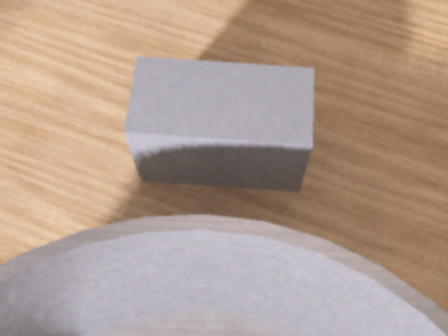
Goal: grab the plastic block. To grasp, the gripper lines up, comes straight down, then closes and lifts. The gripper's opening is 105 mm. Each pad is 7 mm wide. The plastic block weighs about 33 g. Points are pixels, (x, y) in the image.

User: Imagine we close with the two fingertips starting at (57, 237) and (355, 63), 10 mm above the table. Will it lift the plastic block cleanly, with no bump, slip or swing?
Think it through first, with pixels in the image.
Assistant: Way in: clear.
The fingers overlap it by 22 mm from their tips.
Width at the pads: 43 mm
Once gripped, the pads press on it about 15° from head-on.
Weight: about 33 g
Center of mass: (222, 127), 1 mm horizontally from the middle of where it's gripped
The pads can hold that.
Answer: Yes.
